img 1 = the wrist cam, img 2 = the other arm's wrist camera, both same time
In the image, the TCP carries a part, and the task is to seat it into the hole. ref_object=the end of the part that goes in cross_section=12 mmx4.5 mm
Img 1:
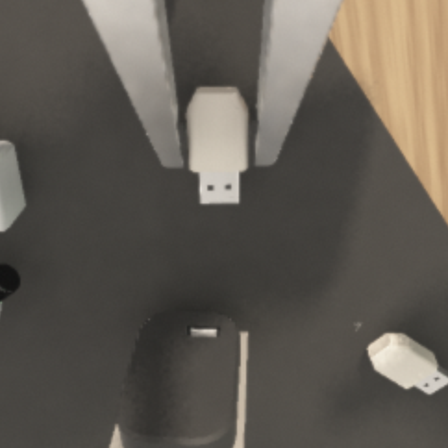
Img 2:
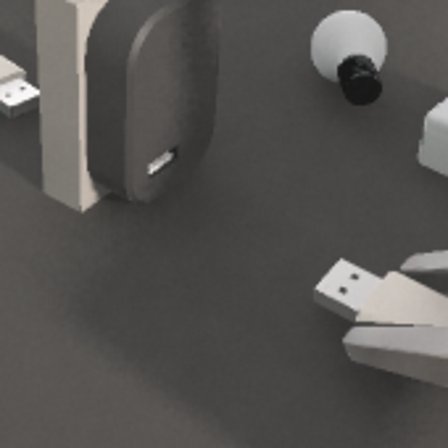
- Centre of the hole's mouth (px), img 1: [202, 330]
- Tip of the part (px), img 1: [219, 200]
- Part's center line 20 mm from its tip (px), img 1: [218, 140]
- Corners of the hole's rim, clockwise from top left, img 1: [187, 325], [220, 326], [219, 336], [185, 335]
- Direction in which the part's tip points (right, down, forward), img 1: [0.02, 0.84, 0.54]
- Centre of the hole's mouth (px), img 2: [163, 162]
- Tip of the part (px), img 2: [326, 279]
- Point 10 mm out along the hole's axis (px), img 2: [193, 177]
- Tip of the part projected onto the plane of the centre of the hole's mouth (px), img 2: [146, 189]
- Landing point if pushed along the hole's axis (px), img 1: [222, 322]
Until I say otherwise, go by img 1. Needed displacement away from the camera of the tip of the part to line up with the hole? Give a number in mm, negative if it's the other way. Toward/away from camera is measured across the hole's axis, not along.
-3.8
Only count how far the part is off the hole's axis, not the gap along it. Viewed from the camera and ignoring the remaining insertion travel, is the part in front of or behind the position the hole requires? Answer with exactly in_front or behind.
behind
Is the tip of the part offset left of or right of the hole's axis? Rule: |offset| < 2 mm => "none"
Right
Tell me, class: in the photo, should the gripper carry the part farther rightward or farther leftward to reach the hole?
It should carry it farther leftward.
